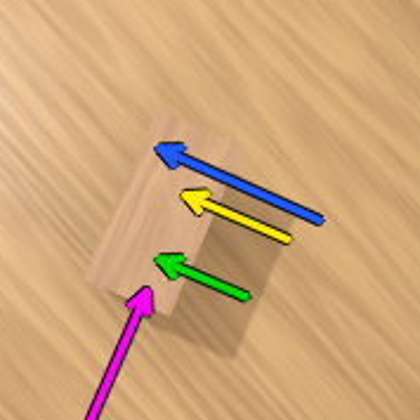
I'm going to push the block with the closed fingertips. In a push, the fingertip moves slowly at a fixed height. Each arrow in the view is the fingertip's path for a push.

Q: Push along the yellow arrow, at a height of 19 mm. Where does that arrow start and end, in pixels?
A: From (287, 239) to (185, 195)

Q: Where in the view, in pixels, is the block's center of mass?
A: (162, 219)

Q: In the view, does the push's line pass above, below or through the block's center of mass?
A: Above it

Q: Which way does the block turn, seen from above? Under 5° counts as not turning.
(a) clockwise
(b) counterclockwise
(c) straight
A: b
